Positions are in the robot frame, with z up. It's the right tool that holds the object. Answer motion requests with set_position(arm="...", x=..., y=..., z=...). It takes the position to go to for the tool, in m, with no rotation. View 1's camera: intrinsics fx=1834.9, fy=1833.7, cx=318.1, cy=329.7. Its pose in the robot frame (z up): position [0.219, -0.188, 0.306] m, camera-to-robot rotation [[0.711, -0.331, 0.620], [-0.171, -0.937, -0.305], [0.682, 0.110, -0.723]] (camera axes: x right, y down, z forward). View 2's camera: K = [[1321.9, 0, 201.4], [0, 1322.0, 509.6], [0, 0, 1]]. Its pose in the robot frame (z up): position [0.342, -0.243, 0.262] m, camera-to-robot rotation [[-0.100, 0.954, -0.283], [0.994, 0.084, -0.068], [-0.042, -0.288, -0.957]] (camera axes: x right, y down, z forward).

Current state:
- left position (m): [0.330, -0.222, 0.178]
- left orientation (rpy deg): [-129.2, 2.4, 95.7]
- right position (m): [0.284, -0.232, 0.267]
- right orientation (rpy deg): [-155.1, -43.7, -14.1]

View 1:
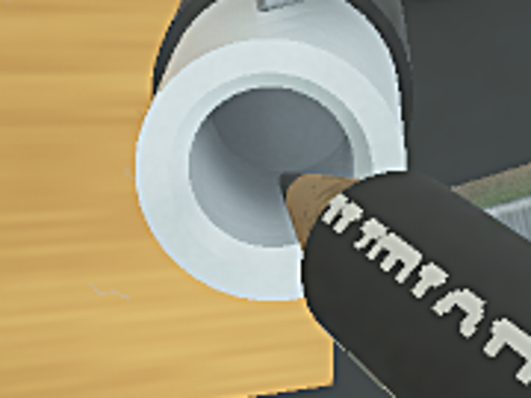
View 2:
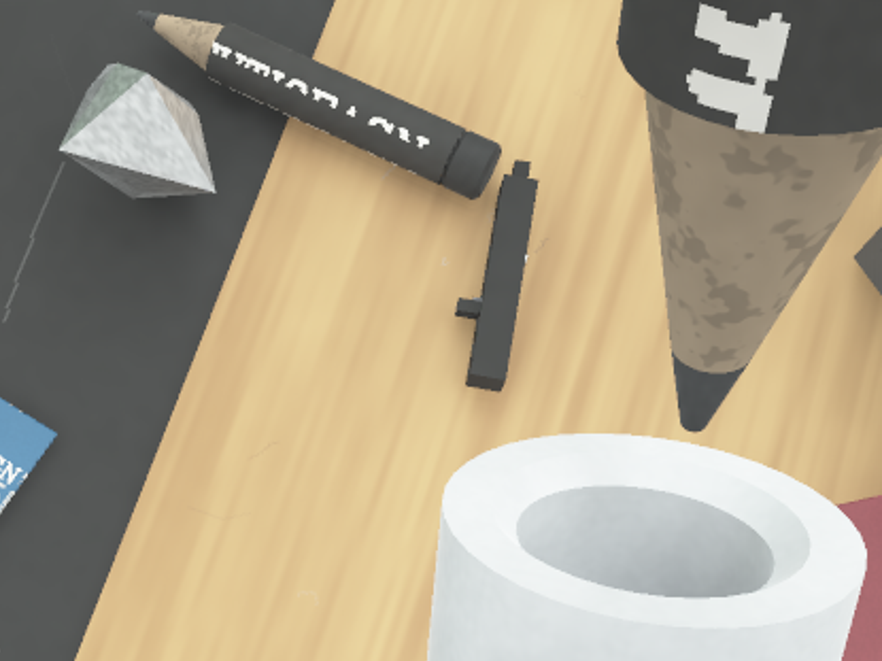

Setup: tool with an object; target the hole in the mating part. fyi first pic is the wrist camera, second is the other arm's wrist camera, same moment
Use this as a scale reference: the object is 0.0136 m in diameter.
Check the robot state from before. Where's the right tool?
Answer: [0.284, -0.232, 0.267]

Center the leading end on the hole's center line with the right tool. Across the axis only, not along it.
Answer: set_position(arm="right", x=0.283, y=-0.233, z=0.266)

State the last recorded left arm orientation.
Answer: [-129.2, 2.4, 95.7]
